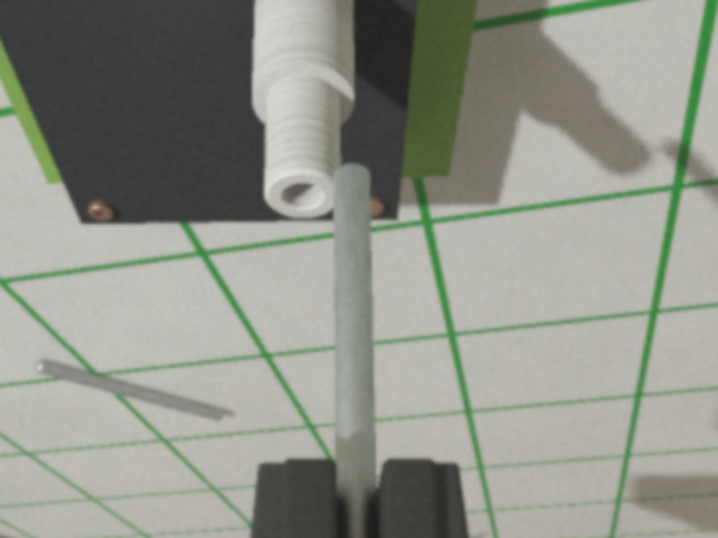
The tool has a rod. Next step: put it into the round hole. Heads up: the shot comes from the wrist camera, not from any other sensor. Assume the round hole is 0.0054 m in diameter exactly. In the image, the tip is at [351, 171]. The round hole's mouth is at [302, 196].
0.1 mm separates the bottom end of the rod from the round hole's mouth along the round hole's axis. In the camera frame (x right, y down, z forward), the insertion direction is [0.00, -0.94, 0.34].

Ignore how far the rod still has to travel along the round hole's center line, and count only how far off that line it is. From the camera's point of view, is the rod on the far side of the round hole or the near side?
The near side
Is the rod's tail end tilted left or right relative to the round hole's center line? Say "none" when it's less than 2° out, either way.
none
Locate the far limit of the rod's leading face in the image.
[351, 179]
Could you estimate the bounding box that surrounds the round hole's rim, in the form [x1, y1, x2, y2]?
[282, 184, 322, 209]
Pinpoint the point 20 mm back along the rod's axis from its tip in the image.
[353, 309]
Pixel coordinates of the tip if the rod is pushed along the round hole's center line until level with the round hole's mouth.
[351, 170]
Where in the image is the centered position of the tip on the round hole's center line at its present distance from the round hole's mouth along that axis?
[302, 197]
